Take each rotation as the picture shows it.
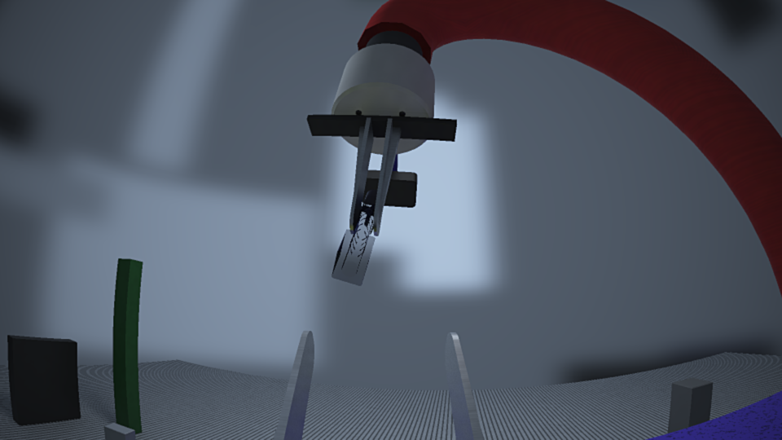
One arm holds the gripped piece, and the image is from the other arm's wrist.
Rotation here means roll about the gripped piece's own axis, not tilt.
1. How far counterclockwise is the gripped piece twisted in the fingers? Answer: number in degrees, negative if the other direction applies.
-15

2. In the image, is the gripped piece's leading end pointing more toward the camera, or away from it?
Toward
